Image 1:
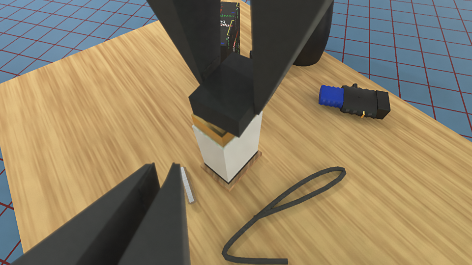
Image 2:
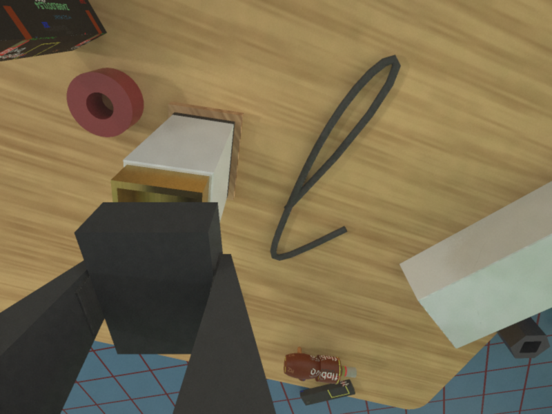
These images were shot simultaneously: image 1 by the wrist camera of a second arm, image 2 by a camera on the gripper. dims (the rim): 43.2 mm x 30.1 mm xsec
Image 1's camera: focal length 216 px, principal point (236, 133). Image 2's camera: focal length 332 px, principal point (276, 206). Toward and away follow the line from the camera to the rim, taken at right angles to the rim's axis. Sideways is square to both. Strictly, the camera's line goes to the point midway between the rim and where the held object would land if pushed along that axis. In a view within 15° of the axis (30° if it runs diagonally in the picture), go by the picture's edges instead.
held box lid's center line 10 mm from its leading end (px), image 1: (235, 90)
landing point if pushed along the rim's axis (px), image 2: (182, 241)
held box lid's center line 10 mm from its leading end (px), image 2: (163, 285)
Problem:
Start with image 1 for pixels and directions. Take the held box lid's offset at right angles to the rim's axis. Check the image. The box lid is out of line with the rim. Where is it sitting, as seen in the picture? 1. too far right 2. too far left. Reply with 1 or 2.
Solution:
1
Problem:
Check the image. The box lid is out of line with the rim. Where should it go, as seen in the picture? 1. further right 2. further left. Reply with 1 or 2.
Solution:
2
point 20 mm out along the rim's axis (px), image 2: (138, 276)
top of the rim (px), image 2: (158, 239)
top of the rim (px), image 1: (226, 107)
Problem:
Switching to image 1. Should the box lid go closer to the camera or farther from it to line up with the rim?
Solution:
Farther
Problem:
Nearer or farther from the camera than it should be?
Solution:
nearer
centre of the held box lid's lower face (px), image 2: (172, 264)
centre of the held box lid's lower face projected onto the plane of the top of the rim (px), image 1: (236, 112)
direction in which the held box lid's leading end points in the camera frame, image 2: [0.00, -0.49, 0.87]
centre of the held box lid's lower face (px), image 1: (235, 100)
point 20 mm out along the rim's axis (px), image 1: (225, 87)
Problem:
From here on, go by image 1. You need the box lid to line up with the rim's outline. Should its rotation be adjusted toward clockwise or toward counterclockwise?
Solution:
It should be adjusted toward clockwise.
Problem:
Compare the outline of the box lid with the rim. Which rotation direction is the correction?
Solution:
Clockwise
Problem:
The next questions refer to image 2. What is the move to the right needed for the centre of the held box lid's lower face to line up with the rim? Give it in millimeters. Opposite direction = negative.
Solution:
-8
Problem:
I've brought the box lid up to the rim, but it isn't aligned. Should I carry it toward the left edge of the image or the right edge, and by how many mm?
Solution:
The left edge, 8 mm
